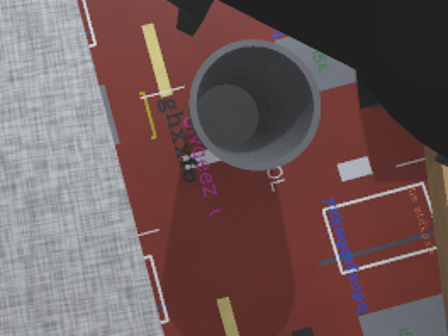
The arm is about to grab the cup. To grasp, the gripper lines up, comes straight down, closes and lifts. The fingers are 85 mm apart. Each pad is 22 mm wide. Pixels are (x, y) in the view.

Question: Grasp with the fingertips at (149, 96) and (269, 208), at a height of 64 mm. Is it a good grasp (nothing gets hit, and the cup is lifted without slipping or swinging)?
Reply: No
